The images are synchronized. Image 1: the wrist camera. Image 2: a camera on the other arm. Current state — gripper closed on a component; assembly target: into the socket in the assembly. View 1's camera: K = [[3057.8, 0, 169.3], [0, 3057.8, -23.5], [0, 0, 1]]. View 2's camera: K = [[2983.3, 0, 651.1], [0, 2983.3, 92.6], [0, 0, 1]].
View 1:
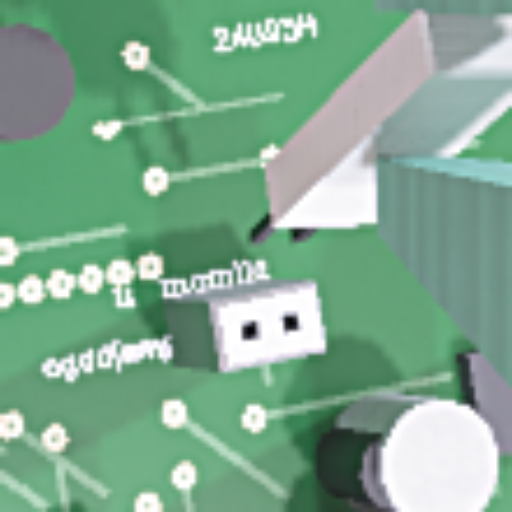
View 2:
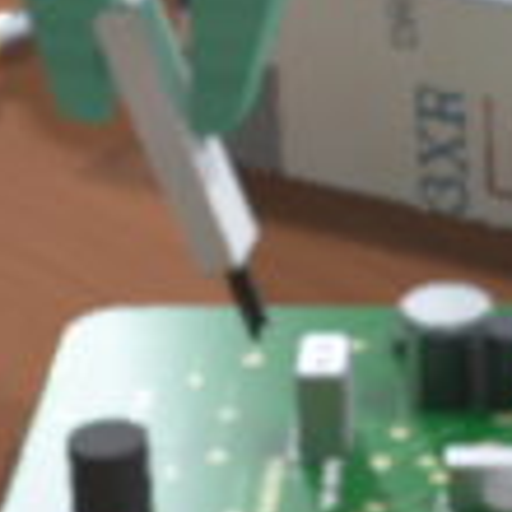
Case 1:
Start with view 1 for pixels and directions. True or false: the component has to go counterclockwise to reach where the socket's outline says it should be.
True.

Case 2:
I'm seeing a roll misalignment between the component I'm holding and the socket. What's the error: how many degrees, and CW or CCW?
8° CW

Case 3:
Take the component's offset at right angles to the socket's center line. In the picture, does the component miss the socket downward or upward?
It misses upward in the picture.

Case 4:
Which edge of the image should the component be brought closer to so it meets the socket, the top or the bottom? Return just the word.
bottom

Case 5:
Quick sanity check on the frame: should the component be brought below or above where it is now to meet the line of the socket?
Below

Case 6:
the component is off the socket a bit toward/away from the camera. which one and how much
toward, 0.7 mm

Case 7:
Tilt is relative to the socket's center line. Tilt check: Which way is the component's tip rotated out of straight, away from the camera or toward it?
The tip is rotated 3° away from the camera.

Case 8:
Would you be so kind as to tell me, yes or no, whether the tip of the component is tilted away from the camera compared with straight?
Yes

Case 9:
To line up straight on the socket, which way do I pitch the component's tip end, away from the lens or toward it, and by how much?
Toward the lens, 3°

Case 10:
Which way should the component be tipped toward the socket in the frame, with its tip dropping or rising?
rising

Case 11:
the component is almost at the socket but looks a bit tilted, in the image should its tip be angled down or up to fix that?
its tip should be angled up.
